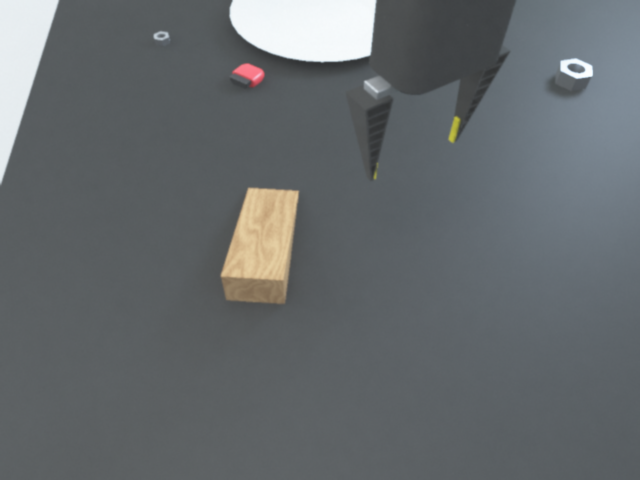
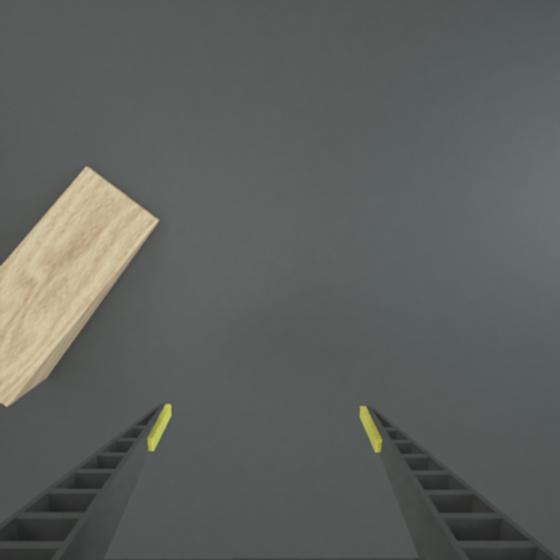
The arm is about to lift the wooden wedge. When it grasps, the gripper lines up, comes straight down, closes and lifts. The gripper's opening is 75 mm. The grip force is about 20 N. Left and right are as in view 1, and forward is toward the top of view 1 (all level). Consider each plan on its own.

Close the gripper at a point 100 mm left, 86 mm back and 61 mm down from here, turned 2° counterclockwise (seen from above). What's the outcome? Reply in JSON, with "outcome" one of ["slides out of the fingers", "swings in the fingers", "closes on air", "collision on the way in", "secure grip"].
{"outcome": "slides out of the fingers"}

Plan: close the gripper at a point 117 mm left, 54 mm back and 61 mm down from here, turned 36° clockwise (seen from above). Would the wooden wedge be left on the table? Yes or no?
No

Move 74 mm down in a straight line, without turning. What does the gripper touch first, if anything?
The table
